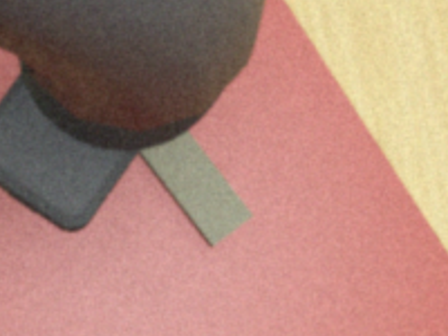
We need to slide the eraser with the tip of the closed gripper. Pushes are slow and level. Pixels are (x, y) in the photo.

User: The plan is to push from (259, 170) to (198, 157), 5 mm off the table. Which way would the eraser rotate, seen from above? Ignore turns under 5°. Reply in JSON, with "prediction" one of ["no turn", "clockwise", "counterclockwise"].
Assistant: {"prediction": "counterclockwise"}
